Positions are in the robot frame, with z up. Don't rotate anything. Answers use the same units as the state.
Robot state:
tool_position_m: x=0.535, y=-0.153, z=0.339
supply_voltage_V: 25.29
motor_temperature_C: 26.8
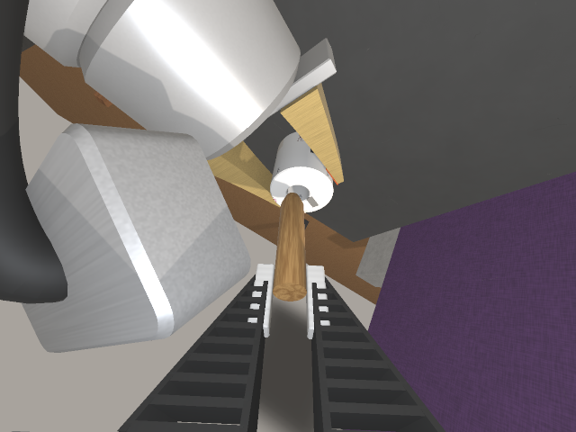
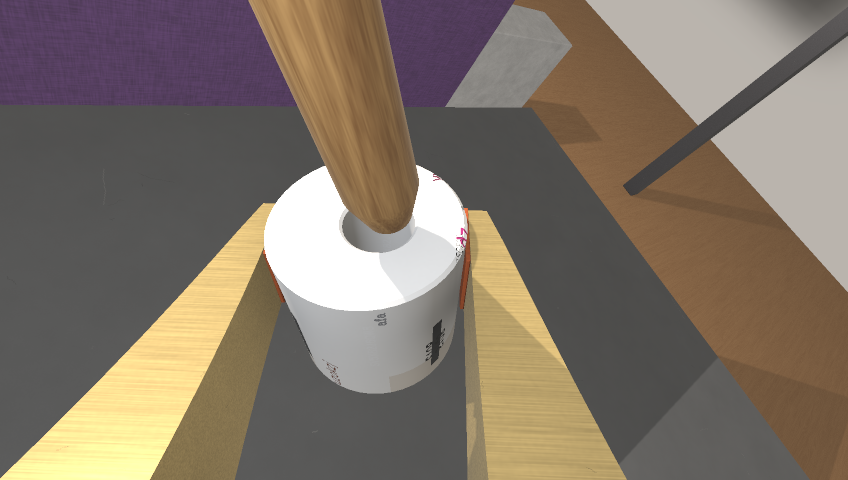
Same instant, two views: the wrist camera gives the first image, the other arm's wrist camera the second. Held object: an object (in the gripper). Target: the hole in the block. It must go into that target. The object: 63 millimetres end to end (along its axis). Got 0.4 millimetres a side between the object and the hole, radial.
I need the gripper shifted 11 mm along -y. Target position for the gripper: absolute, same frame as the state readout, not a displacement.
x=0.535, y=-0.164, z=0.339
